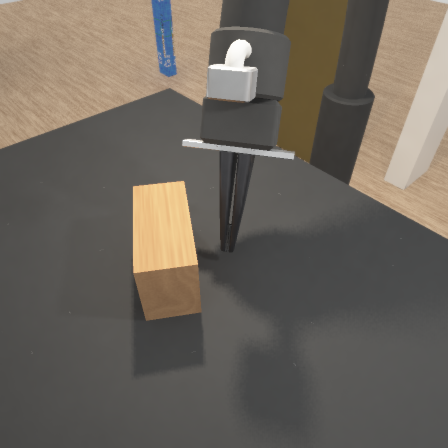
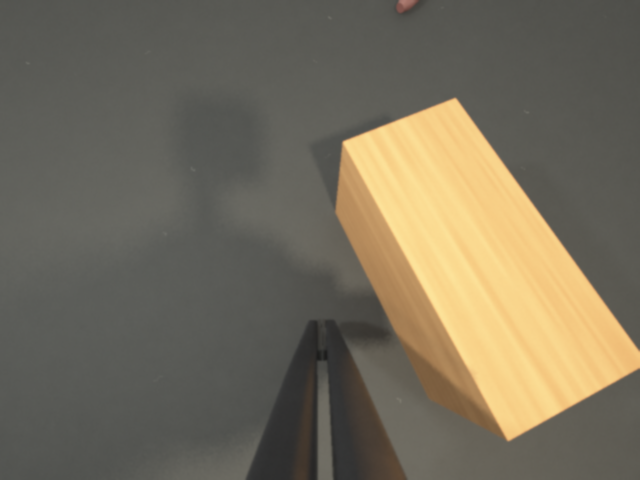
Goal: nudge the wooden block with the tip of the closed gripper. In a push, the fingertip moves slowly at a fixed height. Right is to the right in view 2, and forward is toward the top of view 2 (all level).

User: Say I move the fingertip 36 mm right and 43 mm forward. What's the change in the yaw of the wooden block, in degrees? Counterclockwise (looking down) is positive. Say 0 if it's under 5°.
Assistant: -14
